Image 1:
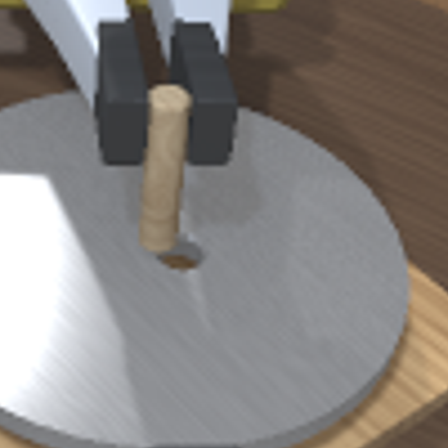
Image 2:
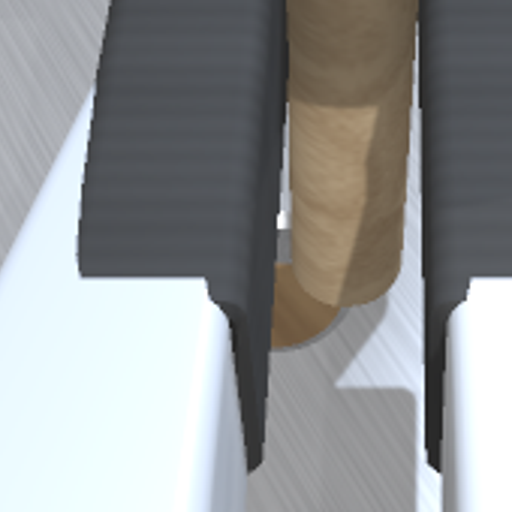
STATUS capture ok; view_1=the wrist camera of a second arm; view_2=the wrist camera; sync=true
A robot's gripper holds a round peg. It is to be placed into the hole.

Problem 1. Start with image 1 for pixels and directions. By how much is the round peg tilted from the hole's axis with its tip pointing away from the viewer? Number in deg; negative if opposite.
0

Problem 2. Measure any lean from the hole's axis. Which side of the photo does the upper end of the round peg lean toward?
The left.
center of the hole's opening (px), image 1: (180, 250)
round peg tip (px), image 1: (157, 242)
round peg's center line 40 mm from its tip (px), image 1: (168, 104)
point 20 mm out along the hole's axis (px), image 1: (189, 186)
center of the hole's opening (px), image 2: (278, 279)
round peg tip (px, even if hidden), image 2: (346, 262)
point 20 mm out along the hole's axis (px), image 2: (266, 132)
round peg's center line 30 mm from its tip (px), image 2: (351, 21)
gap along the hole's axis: 2.7 mm
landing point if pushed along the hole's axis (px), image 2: (347, 281)
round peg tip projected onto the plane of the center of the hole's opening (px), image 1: (156, 250)
